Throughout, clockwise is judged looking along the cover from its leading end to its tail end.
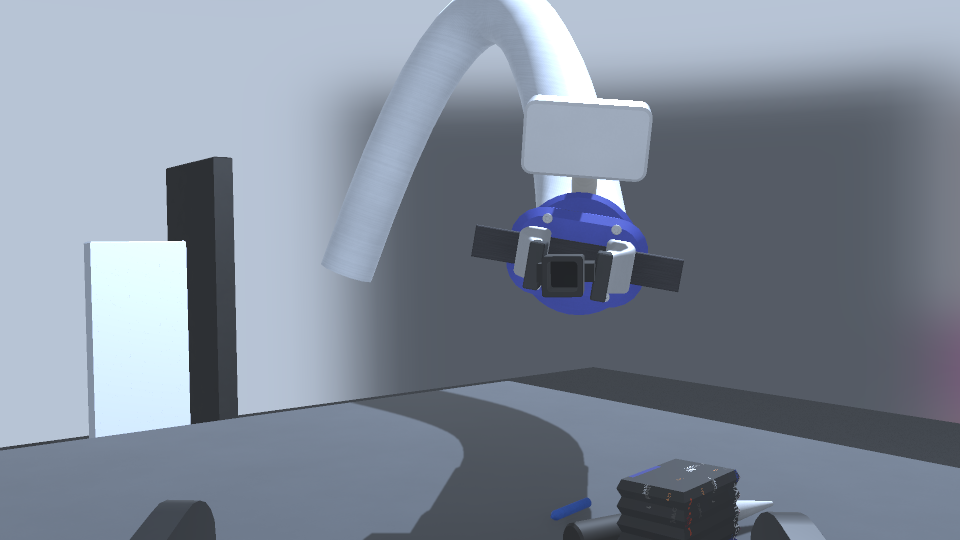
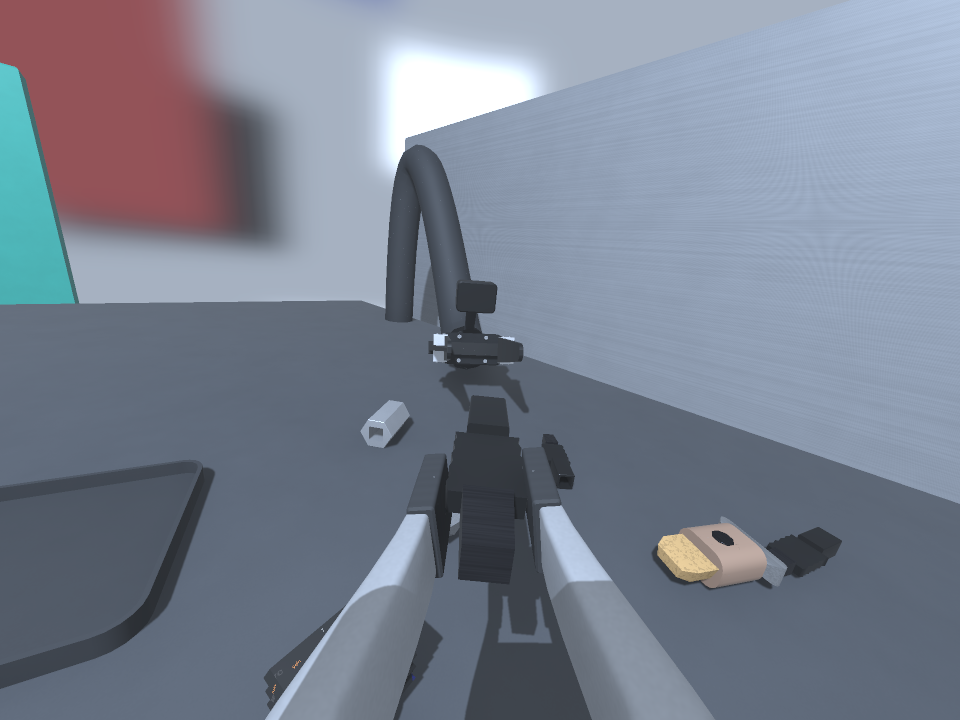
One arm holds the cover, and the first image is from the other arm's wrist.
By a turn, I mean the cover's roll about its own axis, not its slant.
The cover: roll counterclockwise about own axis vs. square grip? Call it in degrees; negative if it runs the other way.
10
